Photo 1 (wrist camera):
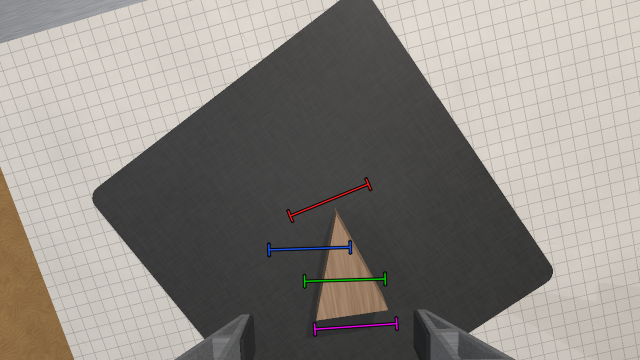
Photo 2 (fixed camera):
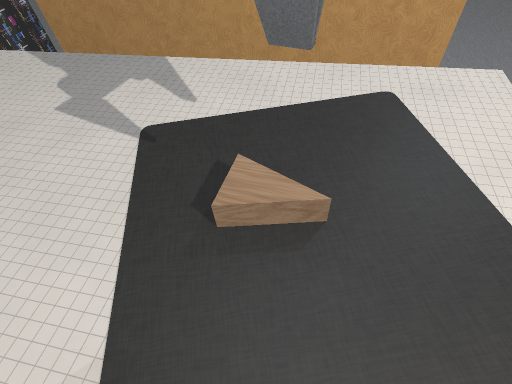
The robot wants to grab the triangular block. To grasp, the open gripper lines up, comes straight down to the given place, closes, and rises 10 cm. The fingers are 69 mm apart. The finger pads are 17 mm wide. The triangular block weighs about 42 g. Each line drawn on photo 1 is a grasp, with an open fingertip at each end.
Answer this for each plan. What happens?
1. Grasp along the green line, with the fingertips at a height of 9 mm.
It's held firmly, and lifts cleanly.
